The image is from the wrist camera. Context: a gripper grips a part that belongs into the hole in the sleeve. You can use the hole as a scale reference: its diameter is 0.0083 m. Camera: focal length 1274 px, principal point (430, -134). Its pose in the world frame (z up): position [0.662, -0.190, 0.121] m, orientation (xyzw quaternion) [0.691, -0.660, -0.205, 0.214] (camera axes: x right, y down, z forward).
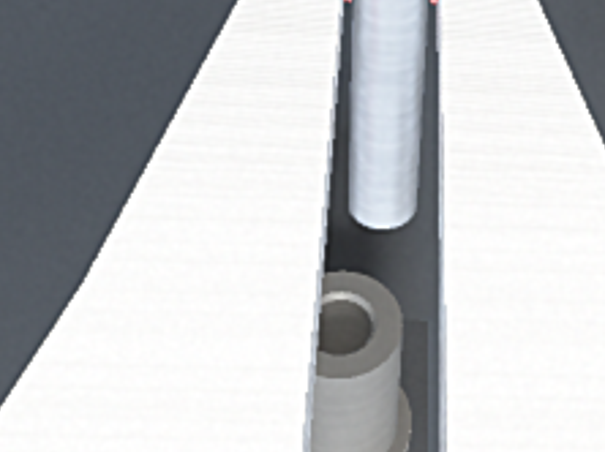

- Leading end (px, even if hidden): (382, 208)
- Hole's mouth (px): (340, 323)
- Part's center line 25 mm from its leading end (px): (389, 33)
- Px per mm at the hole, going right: 7.7
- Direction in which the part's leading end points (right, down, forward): [-0.05, 0.87, 0.49]
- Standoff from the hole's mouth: 27.5 mm
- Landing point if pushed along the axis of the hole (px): (377, 352)
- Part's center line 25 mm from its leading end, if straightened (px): (388, 47)

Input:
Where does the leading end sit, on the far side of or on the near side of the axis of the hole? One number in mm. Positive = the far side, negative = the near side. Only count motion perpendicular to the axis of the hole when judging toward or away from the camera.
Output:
-4.4

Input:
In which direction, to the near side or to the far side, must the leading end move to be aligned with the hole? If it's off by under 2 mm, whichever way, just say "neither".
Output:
Far side

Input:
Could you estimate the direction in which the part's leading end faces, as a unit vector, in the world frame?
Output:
[-1.00, 0.00, 0.09]

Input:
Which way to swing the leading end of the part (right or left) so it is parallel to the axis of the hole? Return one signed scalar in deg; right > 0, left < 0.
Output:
0

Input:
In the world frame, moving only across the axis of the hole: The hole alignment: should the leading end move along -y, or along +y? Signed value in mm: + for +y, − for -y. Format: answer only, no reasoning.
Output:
4.9

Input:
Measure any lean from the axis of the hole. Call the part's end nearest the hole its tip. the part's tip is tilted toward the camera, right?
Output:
yes

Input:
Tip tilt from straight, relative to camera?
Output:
5° toward the camera.

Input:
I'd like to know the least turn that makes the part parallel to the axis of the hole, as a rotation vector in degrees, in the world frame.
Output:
[0, -5, 0]

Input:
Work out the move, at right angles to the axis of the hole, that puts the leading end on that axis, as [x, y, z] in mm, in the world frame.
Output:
[0.0, 4.9, -4.2]
